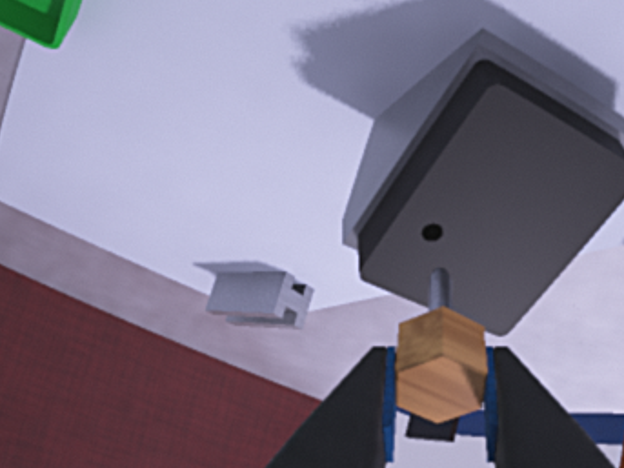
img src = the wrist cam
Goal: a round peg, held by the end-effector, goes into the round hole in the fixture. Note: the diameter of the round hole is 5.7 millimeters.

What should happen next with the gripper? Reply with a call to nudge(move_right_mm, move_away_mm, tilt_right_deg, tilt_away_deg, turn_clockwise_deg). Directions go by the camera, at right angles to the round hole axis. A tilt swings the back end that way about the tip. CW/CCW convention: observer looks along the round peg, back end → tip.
nudge(0.1, 0.6, 7, 1, 0)

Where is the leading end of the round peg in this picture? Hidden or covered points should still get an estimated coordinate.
(440, 273)

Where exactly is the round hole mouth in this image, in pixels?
(432, 232)

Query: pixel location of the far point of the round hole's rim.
(434, 241)

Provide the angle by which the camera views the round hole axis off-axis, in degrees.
35.2 degrees

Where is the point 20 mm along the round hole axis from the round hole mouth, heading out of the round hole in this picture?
(442, 281)

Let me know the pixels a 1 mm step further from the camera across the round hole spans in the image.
3.2

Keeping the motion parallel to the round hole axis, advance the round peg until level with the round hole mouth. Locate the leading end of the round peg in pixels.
(431, 231)

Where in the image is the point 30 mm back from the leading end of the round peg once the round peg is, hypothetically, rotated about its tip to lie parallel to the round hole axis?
(458, 363)

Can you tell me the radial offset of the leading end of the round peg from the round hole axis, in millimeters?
1 mm
